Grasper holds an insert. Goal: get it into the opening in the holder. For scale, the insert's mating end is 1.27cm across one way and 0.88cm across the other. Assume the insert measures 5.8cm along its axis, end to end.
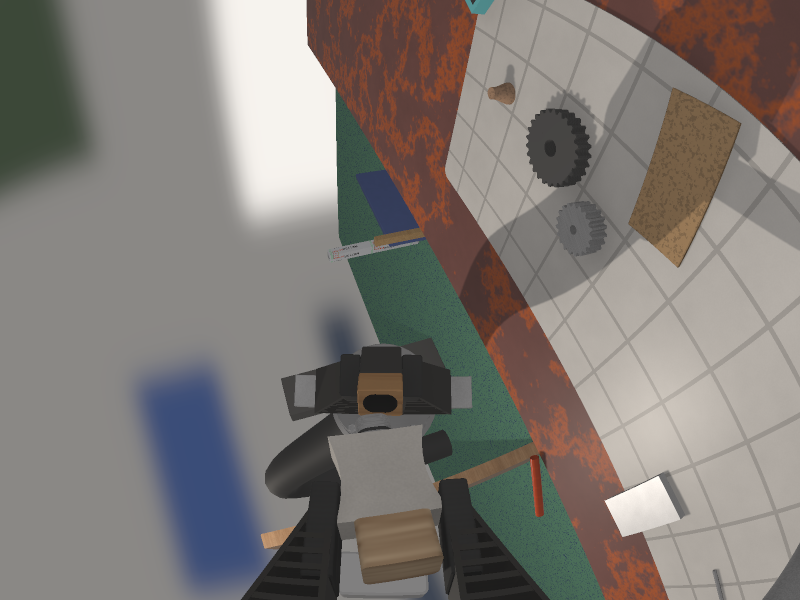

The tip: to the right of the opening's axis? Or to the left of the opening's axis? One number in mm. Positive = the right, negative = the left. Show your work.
Tip at (372, 421), opening at (380, 403)
Gap along the axis ≈ 7.5 mm
Pushed straight in, it lands at (372, 408)
Its miss has a component of 7.2 px to the left
Scale that way ≈ 2.67 px/mm
Offset = 7.2 / 2.67 = 2.7 mm
So: -2.7

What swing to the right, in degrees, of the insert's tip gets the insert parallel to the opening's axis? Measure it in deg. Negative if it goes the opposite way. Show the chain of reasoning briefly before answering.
Tip at (372, 421)
50 mm back along its center line: (397, 548)
If it were straight, that would be at (365, 542)
The difference has a component of 32.2 px to the right
At about 3.61 px/mm, that's 32.2 / 3.61 = 8.9 mm
Its rear end leans asin(8.9 / 50) = 10° that way, so its tip points to the left
So: 10

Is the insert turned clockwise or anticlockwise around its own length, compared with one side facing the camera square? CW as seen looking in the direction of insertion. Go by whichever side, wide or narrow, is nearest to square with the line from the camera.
clockwise

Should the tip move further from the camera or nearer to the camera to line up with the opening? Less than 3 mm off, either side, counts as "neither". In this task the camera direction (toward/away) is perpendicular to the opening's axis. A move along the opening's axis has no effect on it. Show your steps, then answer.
Tip at (372, 421), opening at (380, 403)
Gap along the axis ≈ 7.5 mm
Pushed straight in, it lands at (372, 408)
Its miss has a component of 4.7 px further from the camera
Scale that way ≈ 1.99 px/mm
Offset = 4.7 / 1.99 = 2.4 mm
So: neither

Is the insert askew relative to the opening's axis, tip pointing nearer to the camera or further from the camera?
nearer

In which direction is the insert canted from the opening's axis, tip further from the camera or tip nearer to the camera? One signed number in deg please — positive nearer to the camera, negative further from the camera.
5

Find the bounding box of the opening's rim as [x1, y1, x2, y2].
[362, 394, 397, 412]

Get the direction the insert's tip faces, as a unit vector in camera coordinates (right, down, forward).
[-0.17, -0.54, 0.82]

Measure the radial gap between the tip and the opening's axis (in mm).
3.6
